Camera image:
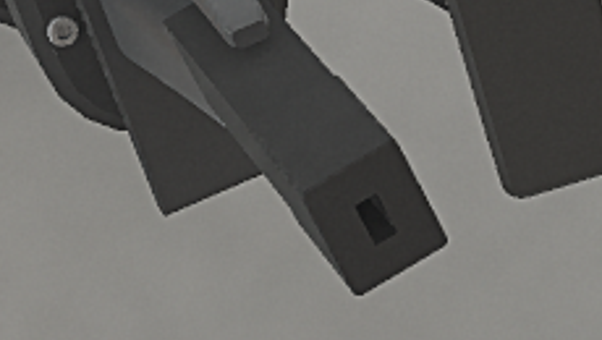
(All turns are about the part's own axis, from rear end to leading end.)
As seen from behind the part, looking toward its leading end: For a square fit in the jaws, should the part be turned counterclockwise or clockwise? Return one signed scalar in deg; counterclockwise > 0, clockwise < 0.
7.2
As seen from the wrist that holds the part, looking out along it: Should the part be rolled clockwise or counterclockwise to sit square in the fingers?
Counterclockwise
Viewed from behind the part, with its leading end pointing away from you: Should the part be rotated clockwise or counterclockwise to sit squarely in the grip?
Counterclockwise
